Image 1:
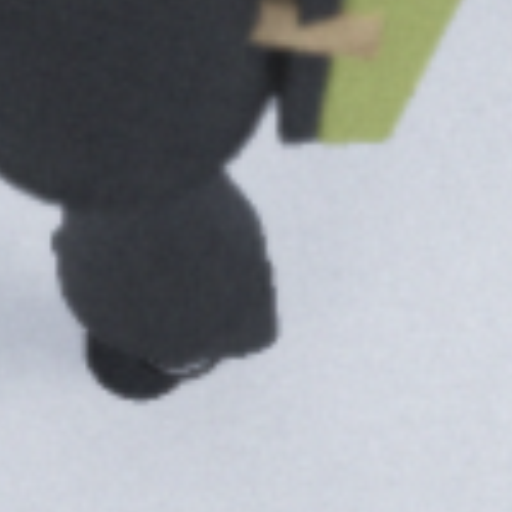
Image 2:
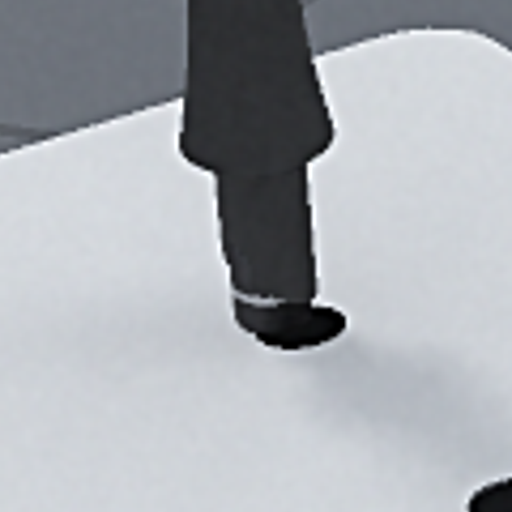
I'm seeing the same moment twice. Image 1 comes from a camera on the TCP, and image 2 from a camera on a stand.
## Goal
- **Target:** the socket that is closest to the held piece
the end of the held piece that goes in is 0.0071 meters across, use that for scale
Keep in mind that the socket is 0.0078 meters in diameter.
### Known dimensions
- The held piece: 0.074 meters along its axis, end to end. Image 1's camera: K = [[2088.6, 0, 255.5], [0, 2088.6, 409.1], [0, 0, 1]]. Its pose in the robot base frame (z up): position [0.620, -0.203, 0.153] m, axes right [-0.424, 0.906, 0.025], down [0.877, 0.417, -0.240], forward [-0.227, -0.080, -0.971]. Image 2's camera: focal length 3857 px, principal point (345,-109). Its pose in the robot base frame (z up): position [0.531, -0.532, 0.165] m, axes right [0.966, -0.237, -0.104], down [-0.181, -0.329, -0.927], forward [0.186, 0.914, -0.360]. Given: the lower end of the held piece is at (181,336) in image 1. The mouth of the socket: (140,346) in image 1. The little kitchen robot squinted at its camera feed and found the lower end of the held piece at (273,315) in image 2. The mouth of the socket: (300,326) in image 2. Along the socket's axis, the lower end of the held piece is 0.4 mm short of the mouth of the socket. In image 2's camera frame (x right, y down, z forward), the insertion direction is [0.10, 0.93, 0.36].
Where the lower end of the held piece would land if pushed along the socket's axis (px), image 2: (274,319)
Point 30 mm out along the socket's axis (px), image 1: (126,212)
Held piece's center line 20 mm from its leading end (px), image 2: (255,121)
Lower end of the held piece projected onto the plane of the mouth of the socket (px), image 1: (181,337)
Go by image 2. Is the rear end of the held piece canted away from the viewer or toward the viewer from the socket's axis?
Toward
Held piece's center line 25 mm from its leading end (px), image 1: (152,222)
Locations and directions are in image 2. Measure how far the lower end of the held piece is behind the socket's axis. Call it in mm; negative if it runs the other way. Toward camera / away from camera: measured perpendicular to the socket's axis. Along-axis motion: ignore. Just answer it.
2.1
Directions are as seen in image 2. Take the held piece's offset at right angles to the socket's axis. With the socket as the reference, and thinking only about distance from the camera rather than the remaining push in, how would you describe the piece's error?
Further from the camera than the target
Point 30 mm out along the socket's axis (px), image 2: (263,23)
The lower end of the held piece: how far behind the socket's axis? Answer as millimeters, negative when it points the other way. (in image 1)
0.4
